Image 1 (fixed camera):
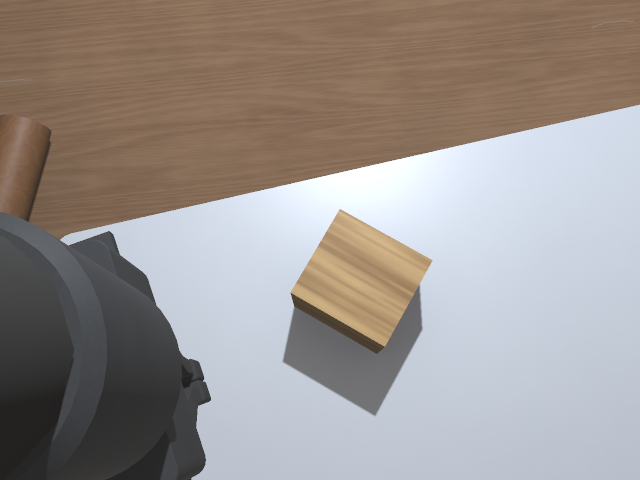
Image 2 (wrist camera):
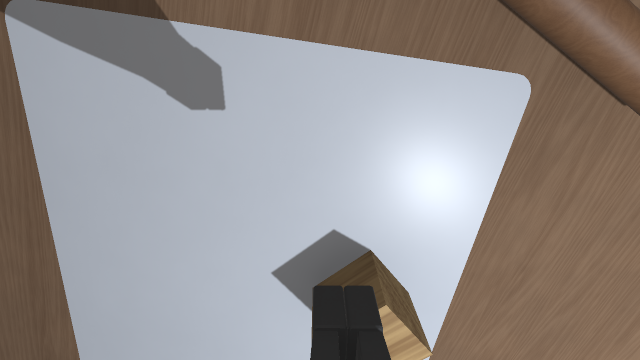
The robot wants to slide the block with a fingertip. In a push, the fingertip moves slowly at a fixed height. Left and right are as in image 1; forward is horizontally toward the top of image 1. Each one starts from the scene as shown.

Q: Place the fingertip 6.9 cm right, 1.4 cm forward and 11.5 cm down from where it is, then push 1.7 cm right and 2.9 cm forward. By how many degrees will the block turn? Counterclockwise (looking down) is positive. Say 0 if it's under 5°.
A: 16

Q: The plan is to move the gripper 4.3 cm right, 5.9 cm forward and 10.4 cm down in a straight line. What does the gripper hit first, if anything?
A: The block

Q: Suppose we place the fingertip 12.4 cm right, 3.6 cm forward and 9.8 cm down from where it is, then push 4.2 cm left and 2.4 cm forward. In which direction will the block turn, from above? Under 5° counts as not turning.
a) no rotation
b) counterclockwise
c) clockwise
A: a

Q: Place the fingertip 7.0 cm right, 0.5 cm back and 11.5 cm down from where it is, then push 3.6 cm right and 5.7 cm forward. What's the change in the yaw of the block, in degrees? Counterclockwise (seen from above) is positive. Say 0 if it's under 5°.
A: 54

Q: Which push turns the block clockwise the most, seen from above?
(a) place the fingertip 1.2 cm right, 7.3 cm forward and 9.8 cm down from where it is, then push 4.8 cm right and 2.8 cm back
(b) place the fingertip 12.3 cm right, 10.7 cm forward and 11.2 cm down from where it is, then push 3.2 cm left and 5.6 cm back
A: (b)

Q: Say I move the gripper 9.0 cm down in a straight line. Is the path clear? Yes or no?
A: Yes

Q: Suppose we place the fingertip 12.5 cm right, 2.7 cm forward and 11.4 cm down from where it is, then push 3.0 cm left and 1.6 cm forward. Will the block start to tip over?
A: No

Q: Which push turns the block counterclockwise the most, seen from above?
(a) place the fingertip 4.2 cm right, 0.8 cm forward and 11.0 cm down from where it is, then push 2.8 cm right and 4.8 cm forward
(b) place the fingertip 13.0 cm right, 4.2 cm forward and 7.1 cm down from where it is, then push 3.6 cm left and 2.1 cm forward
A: (b)

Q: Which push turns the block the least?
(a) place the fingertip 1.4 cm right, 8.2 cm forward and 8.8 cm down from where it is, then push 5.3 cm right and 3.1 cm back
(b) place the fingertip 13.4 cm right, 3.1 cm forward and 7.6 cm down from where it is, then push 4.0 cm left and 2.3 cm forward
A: (b)
